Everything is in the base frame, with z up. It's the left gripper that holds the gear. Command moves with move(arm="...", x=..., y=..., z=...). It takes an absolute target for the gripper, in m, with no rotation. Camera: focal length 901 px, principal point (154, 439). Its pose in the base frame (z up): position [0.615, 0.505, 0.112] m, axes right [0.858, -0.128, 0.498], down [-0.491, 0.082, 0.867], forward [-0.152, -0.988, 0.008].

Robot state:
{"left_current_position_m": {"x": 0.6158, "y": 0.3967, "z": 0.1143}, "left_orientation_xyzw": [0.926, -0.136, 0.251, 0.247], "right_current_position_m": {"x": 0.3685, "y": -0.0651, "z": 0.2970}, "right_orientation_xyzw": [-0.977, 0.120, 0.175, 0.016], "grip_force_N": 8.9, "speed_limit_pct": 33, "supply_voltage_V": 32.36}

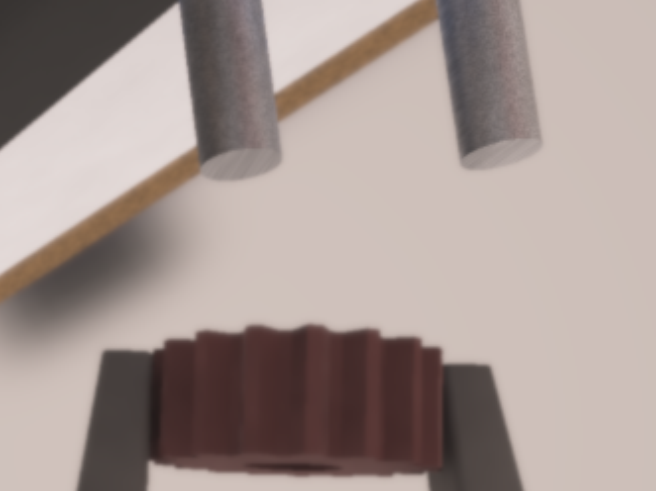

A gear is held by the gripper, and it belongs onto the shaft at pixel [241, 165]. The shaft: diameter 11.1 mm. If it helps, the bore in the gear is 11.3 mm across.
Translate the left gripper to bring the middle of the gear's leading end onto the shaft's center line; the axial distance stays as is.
move(arm="left", x=0.6120, y=0.3836, z=0.1148)
